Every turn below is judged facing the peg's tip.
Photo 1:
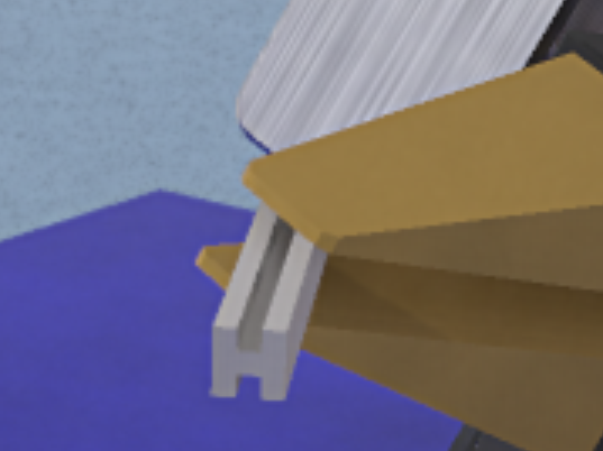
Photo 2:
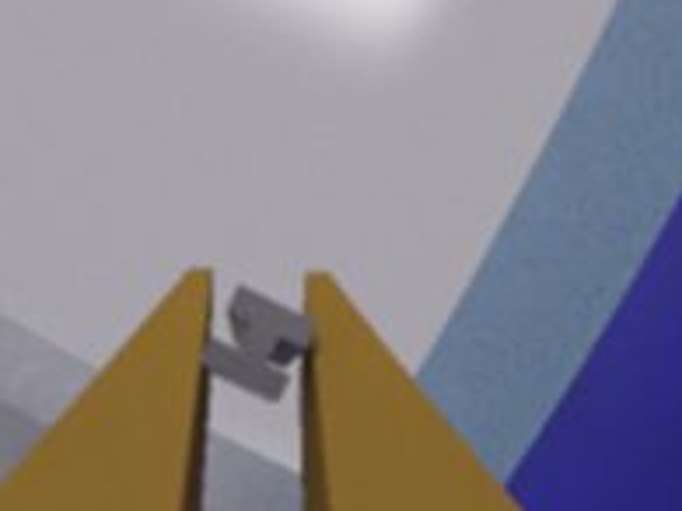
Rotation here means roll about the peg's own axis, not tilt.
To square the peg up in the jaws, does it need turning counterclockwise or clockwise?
Clockwise
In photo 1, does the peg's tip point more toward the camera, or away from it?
Toward
